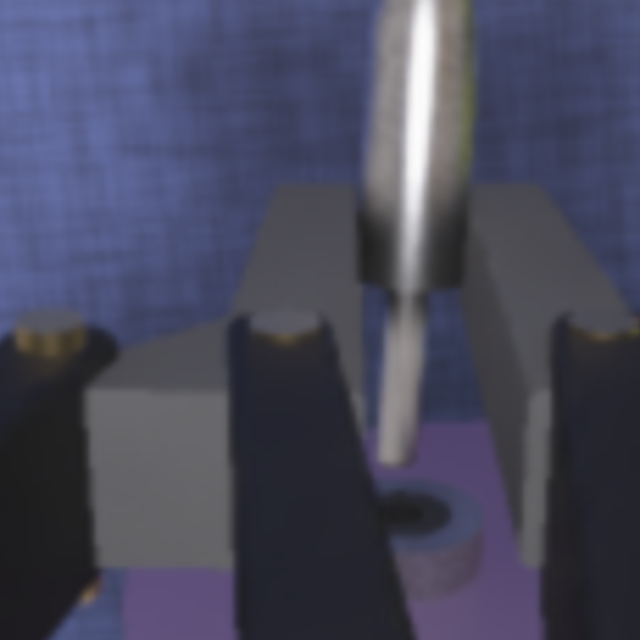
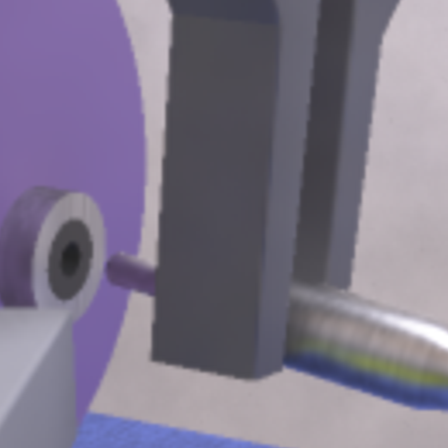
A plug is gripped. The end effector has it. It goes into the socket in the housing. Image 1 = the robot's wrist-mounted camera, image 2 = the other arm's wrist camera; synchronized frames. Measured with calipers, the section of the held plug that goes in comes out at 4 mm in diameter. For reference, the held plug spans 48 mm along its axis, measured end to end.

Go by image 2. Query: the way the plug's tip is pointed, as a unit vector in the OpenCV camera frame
[-0.88, -0.27, 0.39]
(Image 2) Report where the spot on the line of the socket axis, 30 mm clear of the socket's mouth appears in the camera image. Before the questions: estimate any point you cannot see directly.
(301, 300)
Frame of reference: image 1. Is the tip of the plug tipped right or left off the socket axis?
Left
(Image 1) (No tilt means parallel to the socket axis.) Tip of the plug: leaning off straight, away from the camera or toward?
Toward
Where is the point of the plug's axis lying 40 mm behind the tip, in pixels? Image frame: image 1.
(423, 41)
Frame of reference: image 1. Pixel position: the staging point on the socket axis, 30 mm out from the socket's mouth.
(405, 215)
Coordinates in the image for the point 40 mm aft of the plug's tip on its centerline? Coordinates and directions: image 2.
(419, 361)
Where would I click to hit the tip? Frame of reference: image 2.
(112, 266)
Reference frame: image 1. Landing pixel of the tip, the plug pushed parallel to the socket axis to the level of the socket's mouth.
(395, 513)
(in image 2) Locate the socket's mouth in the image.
(70, 259)
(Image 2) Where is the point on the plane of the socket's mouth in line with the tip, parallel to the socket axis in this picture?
(72, 259)
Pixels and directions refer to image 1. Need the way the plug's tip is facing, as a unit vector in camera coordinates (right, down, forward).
[-0.05, 0.99, 0.16]
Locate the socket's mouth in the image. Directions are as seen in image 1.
(400, 514)
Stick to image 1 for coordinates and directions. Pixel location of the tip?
(396, 463)
